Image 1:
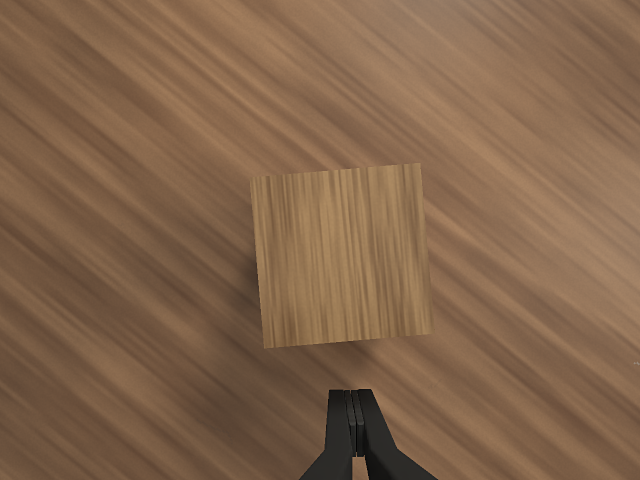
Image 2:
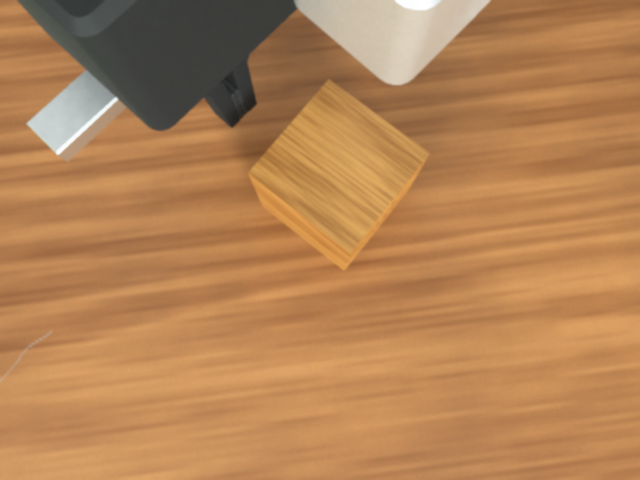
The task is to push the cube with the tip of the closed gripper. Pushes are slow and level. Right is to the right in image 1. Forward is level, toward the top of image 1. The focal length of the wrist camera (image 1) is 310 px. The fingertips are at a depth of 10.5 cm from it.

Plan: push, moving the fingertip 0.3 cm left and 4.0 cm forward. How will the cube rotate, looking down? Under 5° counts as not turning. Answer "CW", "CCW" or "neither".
neither
